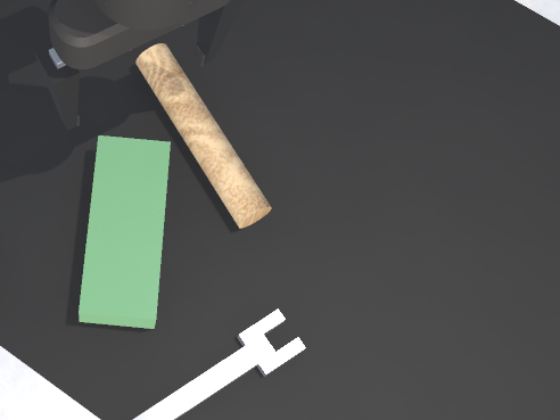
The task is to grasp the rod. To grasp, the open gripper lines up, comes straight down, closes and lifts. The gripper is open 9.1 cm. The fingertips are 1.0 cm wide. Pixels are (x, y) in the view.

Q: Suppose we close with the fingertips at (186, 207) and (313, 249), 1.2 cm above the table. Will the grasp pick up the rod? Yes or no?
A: No
